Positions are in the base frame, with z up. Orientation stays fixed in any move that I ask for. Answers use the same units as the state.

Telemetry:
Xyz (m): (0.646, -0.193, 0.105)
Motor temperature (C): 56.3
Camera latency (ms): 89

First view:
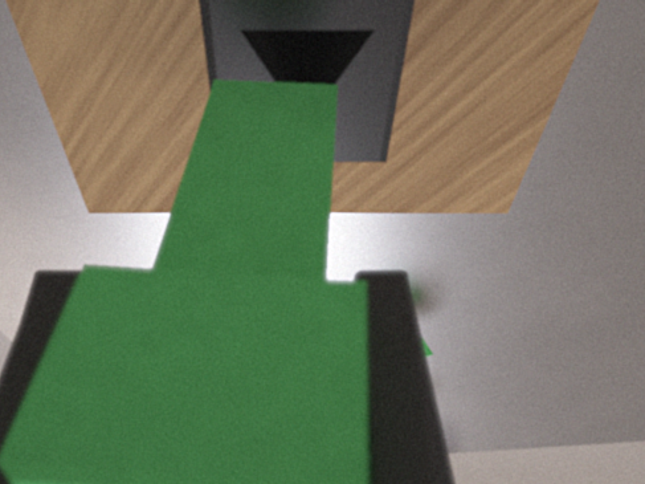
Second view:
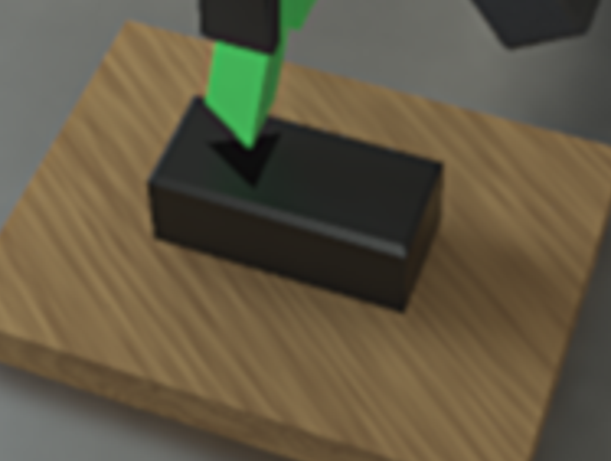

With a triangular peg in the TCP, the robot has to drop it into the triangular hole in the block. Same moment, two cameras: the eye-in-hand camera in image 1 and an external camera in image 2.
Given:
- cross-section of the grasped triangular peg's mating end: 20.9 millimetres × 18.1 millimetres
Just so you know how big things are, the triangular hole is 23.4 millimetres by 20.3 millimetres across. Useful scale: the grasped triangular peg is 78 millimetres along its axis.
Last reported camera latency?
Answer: 89 ms
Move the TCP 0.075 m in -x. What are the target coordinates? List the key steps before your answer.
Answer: Now at (0.646, -0.193, 0.105)
Move by (-0.075, 0.000, 0.000)
x: 0.646 - 0.075 = 0.571
y: -0.193 + 0.000 = -0.193
z: 0.105 + 0.000 = 0.105
Answer: (0.571, -0.193, 0.105)
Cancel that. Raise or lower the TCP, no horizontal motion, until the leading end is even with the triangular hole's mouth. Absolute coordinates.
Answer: (0.646, -0.193, 0.095)
